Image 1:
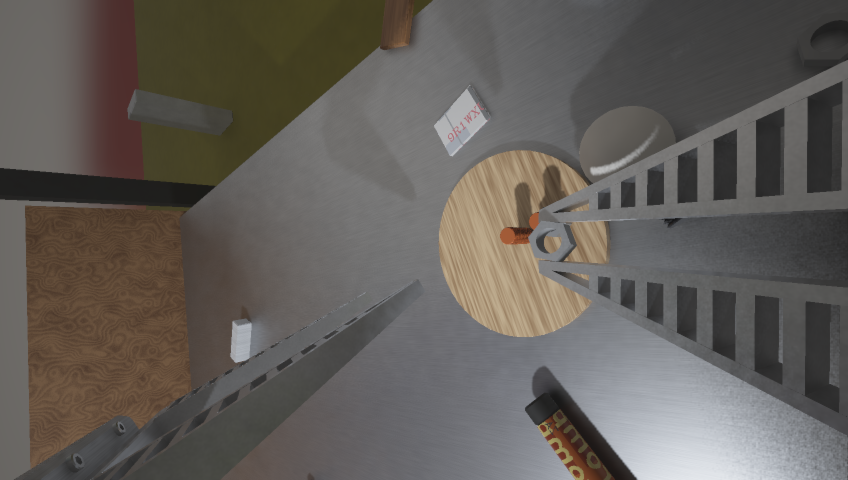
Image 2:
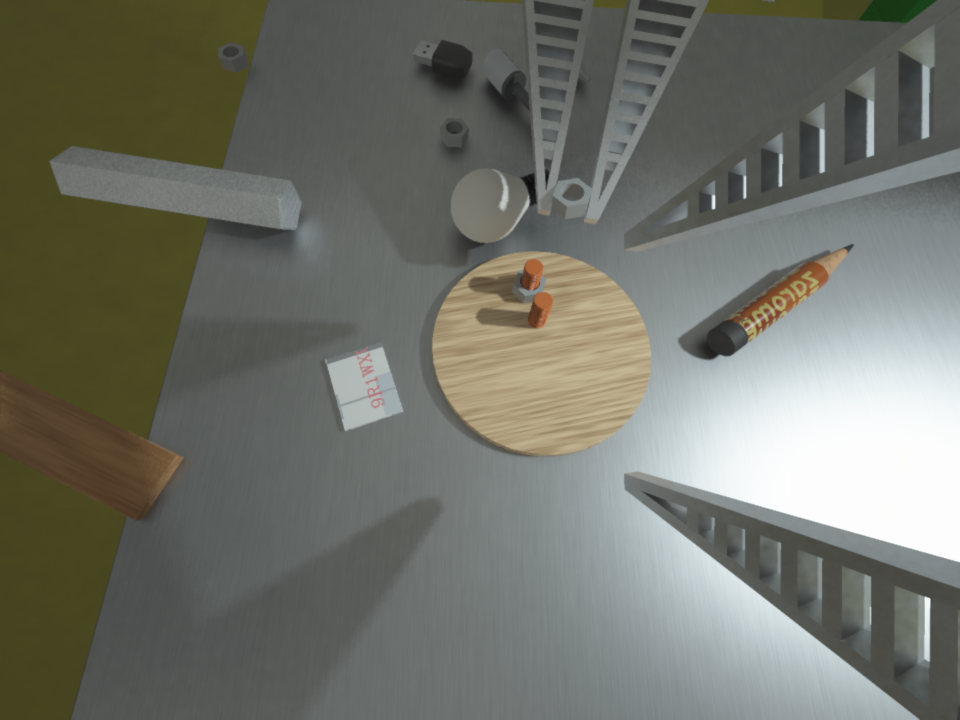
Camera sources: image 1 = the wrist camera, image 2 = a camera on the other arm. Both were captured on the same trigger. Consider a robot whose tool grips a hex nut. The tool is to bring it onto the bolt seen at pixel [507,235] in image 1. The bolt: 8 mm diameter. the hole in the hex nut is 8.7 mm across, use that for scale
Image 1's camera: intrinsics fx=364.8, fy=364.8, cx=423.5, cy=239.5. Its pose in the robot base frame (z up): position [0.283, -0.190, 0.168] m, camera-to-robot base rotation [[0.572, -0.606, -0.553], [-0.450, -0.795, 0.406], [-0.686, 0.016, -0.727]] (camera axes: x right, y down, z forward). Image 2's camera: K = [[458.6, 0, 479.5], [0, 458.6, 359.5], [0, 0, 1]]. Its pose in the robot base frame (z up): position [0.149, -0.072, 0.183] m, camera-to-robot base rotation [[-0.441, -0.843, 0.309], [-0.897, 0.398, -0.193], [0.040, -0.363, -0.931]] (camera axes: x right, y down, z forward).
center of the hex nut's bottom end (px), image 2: [569, 205]
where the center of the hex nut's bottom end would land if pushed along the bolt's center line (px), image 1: [577, 241]
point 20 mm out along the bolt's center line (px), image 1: [481, 236]
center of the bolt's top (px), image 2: [543, 299]

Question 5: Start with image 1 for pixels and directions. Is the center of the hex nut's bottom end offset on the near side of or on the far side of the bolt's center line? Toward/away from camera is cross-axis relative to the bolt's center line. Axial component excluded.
near side

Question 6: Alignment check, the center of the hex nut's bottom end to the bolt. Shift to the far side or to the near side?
far side
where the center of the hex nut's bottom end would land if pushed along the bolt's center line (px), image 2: [559, 237]
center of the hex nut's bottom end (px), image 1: [555, 242]

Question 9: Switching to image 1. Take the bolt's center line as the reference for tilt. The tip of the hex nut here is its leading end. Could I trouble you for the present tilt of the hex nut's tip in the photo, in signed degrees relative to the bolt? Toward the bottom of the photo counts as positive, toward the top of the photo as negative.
+5.5°
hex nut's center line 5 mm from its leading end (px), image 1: [550, 241]
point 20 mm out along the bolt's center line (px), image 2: [553, 272]
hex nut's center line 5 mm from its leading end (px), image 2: [571, 195]
